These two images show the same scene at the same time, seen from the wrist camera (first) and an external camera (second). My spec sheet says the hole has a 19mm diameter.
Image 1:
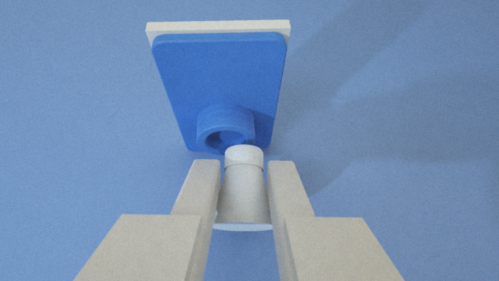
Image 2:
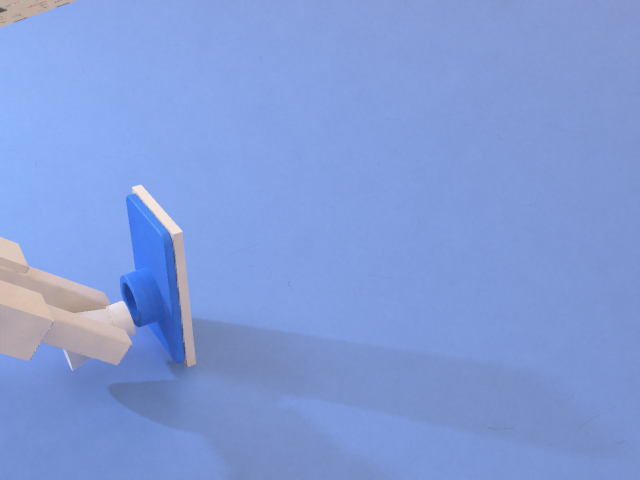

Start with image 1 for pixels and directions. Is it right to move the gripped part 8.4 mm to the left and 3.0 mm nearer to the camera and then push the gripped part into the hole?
Not yet. Tilt the gripped part's tail end 3.8° to the right and 6.1° nearer to the camera, pivoting on its tip. Then make that move, and push it straight in.
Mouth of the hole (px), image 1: (226, 142)
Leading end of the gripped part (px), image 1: (244, 152)
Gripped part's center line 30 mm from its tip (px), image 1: (242, 215)
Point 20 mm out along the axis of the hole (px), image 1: (226, 181)
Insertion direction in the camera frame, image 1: [-0.06, -0.86, 0.50]
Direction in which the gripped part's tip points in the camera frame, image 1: [0.01, -0.91, 0.41]
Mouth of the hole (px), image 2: (130, 301)
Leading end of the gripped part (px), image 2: (129, 317)
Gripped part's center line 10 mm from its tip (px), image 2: (110, 324)
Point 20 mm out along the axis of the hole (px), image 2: (92, 314)
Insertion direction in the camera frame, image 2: [0.86, -0.29, 0.42]
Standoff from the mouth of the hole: 4.1 mm
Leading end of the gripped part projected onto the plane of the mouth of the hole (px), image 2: (137, 314)
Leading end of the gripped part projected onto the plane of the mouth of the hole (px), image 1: (243, 144)
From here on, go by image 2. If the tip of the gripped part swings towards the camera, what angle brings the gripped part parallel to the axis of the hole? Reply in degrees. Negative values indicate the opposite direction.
-6.7
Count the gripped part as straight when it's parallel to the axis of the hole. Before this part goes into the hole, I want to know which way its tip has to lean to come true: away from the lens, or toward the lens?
Away from the lens
